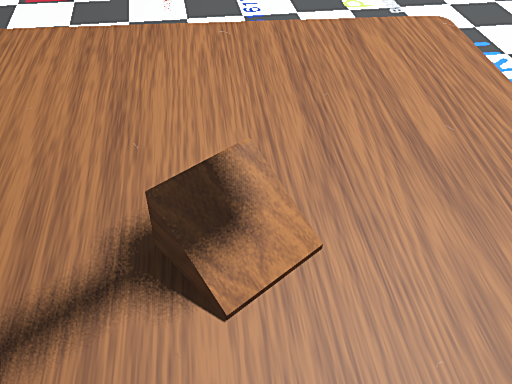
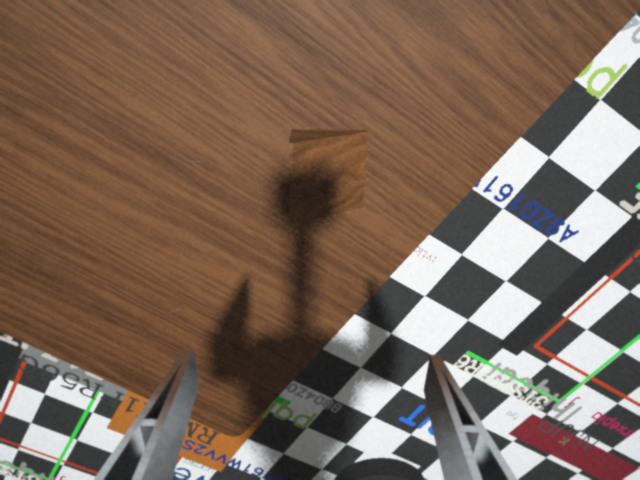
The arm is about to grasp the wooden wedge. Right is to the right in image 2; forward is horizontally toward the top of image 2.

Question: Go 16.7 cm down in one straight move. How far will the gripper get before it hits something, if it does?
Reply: About 16.3 cm
